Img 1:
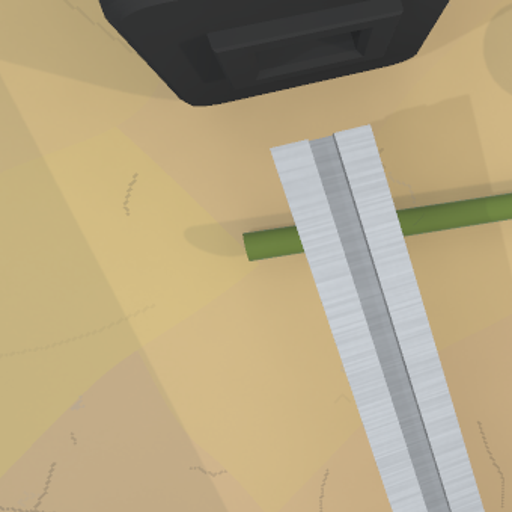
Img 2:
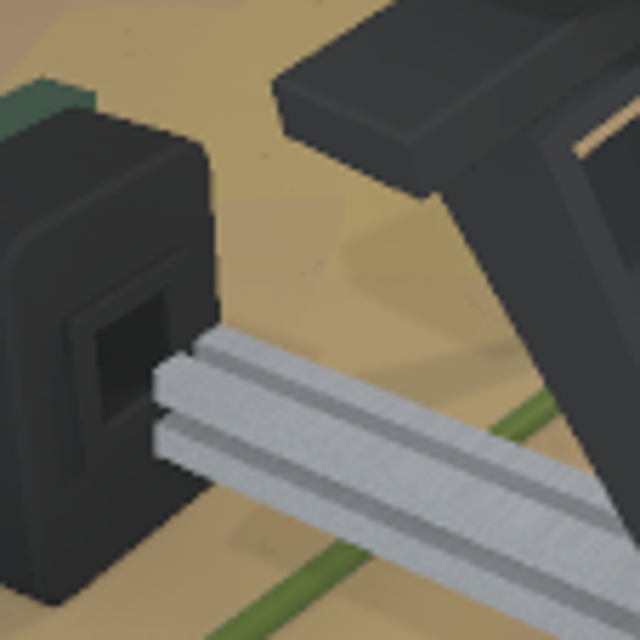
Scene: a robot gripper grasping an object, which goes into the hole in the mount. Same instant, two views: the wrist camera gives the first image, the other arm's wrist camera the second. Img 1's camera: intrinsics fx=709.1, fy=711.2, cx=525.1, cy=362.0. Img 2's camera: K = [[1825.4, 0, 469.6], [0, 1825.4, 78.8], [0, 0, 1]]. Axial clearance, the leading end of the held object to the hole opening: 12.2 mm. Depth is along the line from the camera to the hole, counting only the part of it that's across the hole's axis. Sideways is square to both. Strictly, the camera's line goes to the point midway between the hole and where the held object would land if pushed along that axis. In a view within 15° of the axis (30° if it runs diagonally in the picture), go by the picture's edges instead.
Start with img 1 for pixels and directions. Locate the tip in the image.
(318, 140)

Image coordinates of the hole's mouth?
(311, 55)

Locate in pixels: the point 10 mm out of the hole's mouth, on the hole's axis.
(332, 121)

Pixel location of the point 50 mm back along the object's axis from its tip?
(409, 426)

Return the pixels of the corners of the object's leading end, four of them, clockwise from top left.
(269, 148), (370, 124), (360, 133), (271, 154)

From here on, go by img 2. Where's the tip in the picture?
(188, 388)

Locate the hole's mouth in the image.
(139, 357)

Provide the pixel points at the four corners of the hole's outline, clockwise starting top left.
(99, 336), (169, 290), (176, 377), (108, 426)

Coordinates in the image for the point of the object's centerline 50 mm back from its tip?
(472, 510)

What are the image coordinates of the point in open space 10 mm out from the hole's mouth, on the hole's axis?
(189, 376)

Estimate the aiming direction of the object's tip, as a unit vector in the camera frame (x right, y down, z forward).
[-0.85, -0.25, 0.47]

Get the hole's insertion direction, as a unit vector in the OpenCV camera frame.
[-0.85, -0.21, 0.48]

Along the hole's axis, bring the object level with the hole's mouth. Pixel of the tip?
(126, 365)

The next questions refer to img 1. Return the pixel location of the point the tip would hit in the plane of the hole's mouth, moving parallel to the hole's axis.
(292, 59)

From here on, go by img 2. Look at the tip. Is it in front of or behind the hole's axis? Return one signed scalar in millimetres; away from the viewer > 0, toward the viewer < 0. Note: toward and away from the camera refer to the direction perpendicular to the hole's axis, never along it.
-2.3

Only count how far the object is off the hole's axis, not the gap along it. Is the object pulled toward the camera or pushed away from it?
pulled

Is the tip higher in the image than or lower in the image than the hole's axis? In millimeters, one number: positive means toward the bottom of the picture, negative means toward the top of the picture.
1.8

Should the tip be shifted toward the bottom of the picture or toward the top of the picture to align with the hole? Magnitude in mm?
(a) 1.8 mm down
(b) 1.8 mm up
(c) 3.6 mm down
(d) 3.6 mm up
b

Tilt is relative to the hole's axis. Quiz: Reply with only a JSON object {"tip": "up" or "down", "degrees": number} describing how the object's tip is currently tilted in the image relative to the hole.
{"tip": "up", "degrees": 2.2}

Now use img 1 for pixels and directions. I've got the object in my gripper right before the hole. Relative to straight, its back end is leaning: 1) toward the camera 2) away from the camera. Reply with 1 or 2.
2

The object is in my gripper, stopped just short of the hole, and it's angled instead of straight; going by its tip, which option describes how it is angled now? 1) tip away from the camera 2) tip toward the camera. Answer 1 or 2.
2
